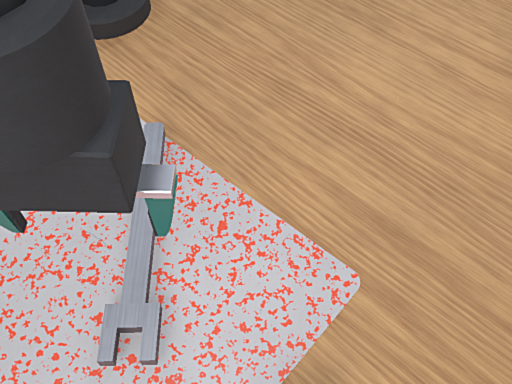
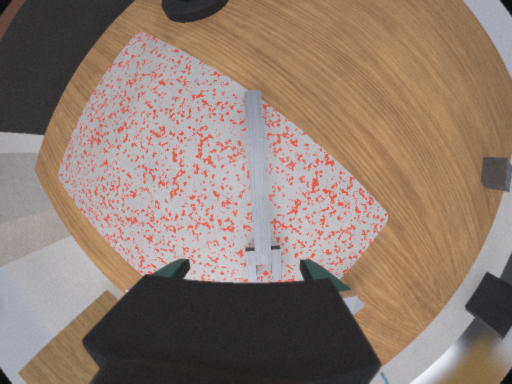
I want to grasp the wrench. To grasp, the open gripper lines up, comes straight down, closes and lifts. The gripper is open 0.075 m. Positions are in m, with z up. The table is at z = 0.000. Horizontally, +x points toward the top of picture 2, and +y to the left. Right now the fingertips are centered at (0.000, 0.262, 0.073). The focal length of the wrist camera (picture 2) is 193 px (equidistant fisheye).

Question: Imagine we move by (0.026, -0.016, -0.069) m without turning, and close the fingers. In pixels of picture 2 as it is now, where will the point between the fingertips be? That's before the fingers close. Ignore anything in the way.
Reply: (264, 207)

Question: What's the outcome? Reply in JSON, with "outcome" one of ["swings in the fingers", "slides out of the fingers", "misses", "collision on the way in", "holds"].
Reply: {"outcome": "holds"}

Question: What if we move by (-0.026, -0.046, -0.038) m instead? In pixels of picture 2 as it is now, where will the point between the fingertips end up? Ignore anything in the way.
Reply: (297, 269)

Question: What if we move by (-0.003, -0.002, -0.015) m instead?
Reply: (248, 259)

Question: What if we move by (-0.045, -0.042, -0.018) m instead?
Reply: (296, 299)

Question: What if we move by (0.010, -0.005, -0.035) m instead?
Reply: (251, 235)

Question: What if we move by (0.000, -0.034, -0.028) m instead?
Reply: (287, 248)

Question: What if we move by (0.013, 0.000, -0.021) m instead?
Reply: (245, 236)

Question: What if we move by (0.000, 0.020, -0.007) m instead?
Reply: (216, 259)
